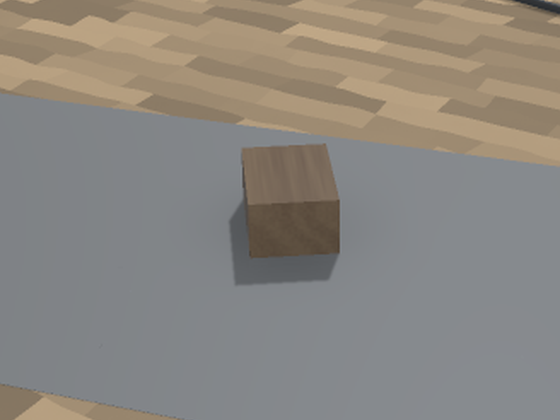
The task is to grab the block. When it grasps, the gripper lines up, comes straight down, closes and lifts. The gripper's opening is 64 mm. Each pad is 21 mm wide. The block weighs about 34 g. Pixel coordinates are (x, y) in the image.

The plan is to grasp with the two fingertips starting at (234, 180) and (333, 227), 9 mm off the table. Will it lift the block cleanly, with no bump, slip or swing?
No
